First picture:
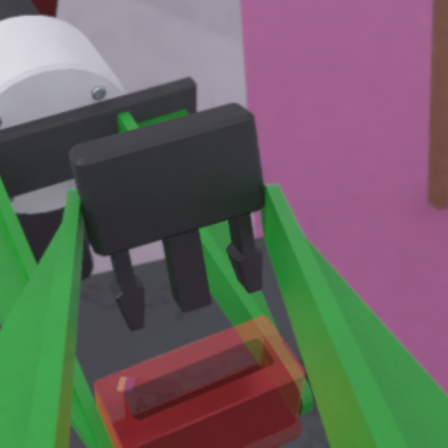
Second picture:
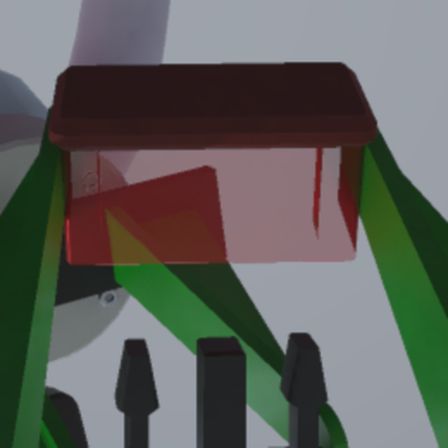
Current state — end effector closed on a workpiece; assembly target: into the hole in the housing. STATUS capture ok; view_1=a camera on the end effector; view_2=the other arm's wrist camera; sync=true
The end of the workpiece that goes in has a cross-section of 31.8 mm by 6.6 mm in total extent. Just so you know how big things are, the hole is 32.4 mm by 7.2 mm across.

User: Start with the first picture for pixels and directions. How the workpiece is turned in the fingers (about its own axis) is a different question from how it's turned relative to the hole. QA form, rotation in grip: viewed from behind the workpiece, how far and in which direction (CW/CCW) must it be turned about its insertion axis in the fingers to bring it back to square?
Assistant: 14° CW

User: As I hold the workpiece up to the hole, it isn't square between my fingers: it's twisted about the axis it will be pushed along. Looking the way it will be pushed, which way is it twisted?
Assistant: Counterclockwise

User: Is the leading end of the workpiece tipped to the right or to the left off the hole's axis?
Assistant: right

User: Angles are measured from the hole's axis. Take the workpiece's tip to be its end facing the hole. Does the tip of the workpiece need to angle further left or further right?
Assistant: Further left

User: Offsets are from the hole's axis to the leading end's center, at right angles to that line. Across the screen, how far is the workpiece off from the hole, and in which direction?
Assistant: 2.1 mm to the left

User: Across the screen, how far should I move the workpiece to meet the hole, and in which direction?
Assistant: 2.1 mm to the right

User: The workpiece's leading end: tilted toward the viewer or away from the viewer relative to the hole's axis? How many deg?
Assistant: toward, 17°

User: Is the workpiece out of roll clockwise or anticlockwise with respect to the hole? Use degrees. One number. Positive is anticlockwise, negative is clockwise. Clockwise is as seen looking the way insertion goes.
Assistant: -6

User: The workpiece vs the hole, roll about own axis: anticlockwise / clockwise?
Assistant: clockwise

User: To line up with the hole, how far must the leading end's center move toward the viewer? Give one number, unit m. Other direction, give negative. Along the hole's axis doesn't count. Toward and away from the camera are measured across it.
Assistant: +0.0073

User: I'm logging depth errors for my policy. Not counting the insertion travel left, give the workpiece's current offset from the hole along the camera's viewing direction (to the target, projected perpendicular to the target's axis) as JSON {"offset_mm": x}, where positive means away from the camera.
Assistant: {"offset_mm": 7.3}
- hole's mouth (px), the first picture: (200, 377)
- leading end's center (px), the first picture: (192, 302)
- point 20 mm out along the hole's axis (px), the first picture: (202, 317)
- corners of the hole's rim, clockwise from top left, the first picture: (121, 391), (258, 336), (276, 363), (135, 421)
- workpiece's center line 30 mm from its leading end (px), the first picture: (168, 170)
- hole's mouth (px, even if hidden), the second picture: (207, 230)
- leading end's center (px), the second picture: (221, 343)
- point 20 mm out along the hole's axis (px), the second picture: (206, 336)
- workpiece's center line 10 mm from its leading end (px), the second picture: (220, 409)
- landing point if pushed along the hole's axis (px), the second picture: (222, 260)
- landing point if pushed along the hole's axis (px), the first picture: (191, 346)

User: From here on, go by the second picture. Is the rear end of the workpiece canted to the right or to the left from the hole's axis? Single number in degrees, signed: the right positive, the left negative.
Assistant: +1

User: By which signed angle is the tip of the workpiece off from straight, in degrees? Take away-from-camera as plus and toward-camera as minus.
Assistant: +20°
